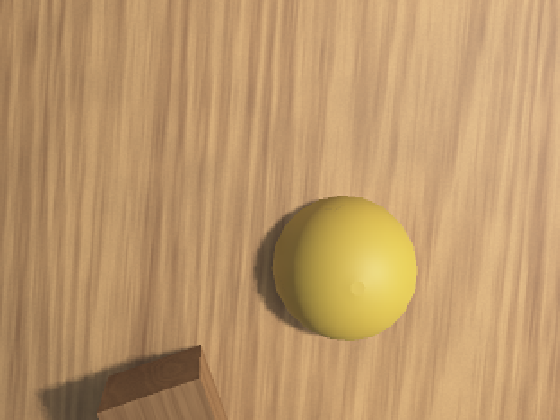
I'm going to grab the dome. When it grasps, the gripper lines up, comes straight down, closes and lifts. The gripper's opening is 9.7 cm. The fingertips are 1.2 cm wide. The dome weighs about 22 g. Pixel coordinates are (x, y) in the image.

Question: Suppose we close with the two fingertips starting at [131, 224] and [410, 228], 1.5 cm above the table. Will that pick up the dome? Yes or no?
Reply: No
